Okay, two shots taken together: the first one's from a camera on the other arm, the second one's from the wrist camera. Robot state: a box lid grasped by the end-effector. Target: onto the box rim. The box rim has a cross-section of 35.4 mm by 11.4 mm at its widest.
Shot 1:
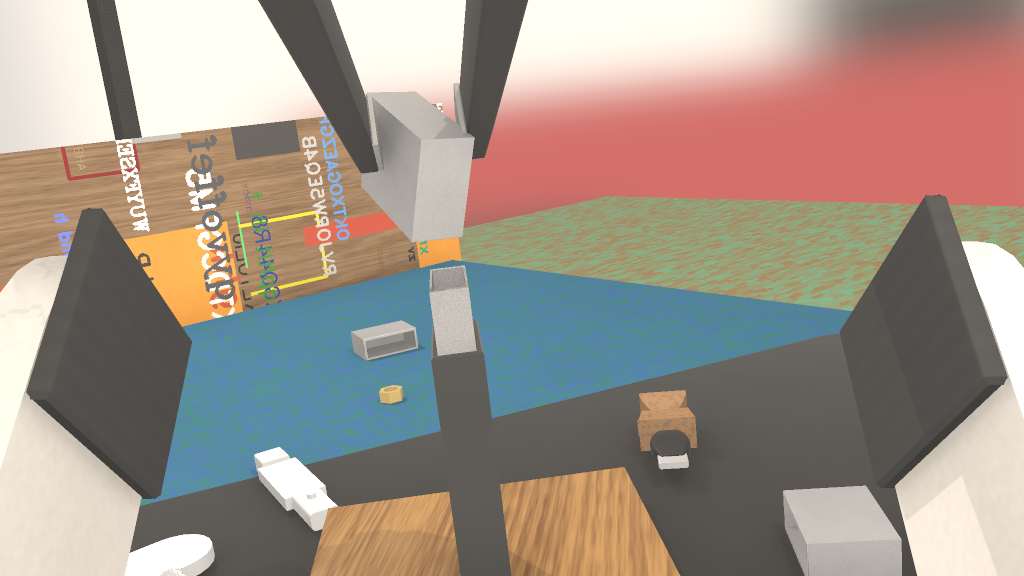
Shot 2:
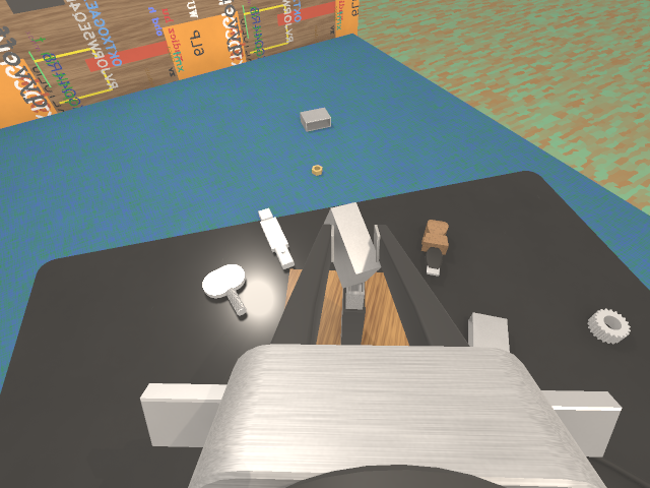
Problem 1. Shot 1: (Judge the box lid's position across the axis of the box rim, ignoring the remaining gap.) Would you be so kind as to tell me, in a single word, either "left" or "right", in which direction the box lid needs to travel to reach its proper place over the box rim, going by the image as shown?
right

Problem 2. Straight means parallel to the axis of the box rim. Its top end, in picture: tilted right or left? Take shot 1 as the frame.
right

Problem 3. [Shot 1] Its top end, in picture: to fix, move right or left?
left

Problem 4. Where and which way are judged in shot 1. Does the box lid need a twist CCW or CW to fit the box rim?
It needs a 24° twist CW.

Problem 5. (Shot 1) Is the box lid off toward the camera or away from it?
toward

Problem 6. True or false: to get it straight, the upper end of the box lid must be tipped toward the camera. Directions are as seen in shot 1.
False

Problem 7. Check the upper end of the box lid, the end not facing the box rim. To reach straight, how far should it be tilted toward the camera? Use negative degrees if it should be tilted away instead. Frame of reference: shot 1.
-18°

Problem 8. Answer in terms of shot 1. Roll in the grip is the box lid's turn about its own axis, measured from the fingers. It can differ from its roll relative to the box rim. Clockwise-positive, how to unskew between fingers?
+21°

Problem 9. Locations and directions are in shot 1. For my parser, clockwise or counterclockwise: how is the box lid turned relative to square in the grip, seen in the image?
counterclockwise
